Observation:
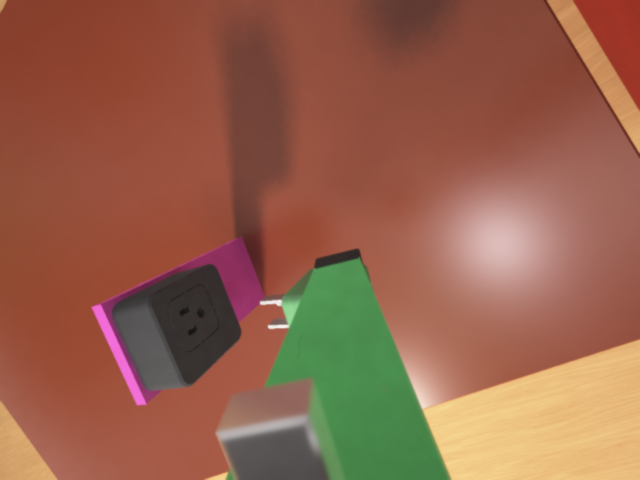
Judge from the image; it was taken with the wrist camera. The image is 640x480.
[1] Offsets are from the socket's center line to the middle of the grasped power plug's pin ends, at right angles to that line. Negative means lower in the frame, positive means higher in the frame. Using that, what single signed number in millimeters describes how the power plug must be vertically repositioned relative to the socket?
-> +3 mm
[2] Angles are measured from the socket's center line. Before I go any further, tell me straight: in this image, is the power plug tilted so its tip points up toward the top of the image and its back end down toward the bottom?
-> Yes
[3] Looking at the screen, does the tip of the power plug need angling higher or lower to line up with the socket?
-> Lower
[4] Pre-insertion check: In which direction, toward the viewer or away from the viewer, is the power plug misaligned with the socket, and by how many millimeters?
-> Toward the viewer, 13 mm
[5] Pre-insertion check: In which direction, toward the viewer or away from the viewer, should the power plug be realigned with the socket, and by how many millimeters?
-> Away from the viewer, 13 mm
